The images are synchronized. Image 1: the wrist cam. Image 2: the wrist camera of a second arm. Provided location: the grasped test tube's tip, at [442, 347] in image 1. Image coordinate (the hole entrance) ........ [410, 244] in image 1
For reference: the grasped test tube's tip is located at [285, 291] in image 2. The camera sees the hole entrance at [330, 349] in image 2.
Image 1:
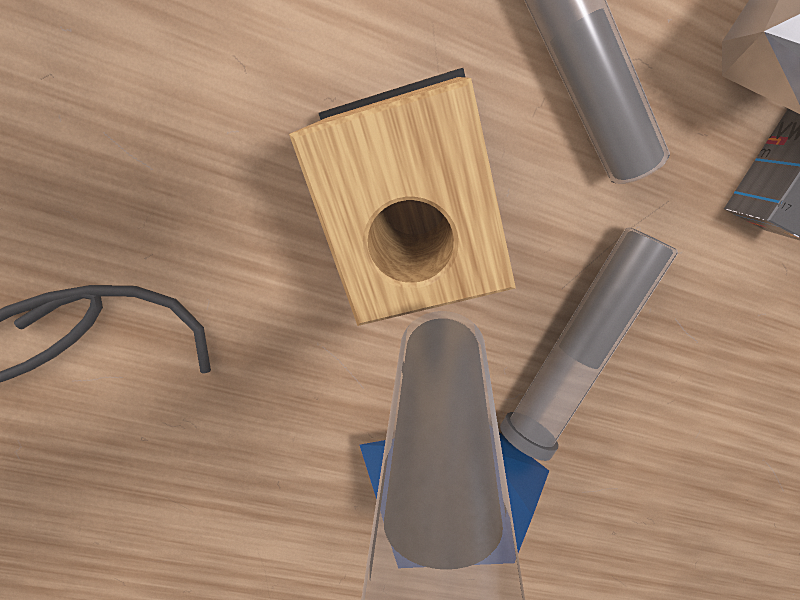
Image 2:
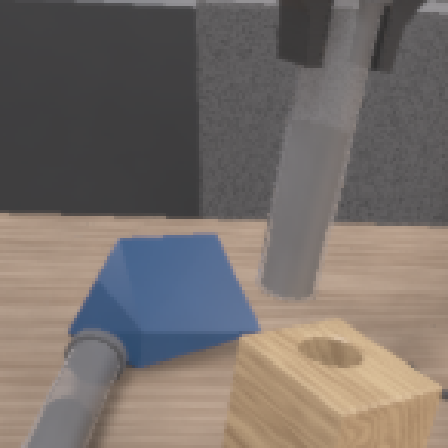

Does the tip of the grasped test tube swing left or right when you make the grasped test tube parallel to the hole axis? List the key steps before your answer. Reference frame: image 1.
Tip at [442, 347]
50 mm back along its center line: [442, 503]
If it were straight, that would be at [451, 503]
The difference has a component of 9.1 px left
At about 6.31 px/mm, that's 9.1 / 6.31 = 1.4 mm
Its rear end leans asin(1.4 / 50) = 2° that way, so its tip points right
So: left
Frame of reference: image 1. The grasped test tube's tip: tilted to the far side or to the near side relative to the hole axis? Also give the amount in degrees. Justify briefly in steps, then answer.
If it were straight, the grasped test tube would be seen about 30° from end-on
It's seen about 30° from end-on
Its rear end leans 30 - 30 = 0°
So: 0°
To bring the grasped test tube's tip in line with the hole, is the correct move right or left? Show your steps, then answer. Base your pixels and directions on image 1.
Tip at [442, 347], hole at [410, 244]
Gap along the axis ≈ 9.9 mm
Pushed straight in, it lands at [441, 328]
Its miss has a component of 30.8 px right
Scale that way ≈ 3.87 px/mm
Offset = 30.8 / 3.87 = 8.0 mm
So: left
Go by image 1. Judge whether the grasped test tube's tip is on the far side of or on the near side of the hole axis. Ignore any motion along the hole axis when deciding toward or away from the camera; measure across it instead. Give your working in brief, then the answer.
Image 1: tip at [442, 347], hole at [410, 244]
Image 2: tip at [285, 291], hole at [330, 349]
Let g be the gap along the axis, d the offset away from image 1's camera, and s the offset to the right in image 1
s ≈ 8.0 mm
In image 1 it looks 24.8 mm out along the axis: 0.31 g + 0.95 d - 0.1 s = 24.8
In image 2 it looks 15.9 mm out along the axis: 0.9 g + 0.37 d - 0.22 s = 15.9
Solving: g = 9.9 mm, d = 23.7 mm
So: far side
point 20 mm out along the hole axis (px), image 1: [407, 273]
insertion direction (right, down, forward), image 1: [0.05, -0.40, 0.91]
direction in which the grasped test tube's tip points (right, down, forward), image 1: [0.08, -0.41, 0.91]
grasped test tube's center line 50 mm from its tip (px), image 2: [317, 144]
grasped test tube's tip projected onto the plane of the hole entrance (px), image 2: [280, 317]
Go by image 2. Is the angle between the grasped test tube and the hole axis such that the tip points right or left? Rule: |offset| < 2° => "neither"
neither
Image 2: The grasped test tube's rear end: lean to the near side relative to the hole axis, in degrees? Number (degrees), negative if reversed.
-1
